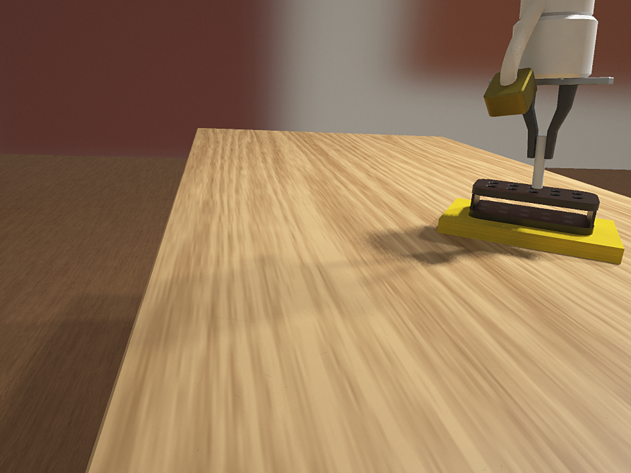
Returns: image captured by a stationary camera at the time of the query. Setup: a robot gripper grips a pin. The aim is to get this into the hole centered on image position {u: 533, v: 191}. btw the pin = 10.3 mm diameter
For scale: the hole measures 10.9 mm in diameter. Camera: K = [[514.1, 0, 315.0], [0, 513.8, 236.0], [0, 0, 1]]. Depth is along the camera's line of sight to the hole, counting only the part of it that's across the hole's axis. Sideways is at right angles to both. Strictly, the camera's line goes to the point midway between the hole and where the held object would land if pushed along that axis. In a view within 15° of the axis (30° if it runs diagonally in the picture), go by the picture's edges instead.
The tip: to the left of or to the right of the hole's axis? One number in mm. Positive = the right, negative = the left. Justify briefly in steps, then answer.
Tip at [536, 188], hole at [533, 191]
Gap along the axis ≈ 5.5 mm
Pushed straight in, it lands at [535, 193]
Its miss has a component of 2.9 px to the right
Scale that way ≈ 1.03 px/mm
Offset = 2.9 / 1.03 = 2.8 mm
Answer: +2.8

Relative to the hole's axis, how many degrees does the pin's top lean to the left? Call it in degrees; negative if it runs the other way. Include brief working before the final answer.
Tip at [536, 188]
50 mm back along its center line: [542, 139]
If it were straight, that would be at [546, 139]
The difference has a component of 4.1 px to the left
At about 1.08 px/mm, that's 4.1 / 1.08 = 3.8 mm
Its top leans asin(3.8 / 50) = 4° that way, so its tip points to the right
Answer: +4
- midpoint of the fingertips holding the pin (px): [539, 158]
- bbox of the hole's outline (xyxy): [527, 190, 538, 192]
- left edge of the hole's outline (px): [527, 191]
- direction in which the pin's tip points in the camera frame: [0.01, 0.96, 0.27]
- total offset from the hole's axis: 8.9 mm
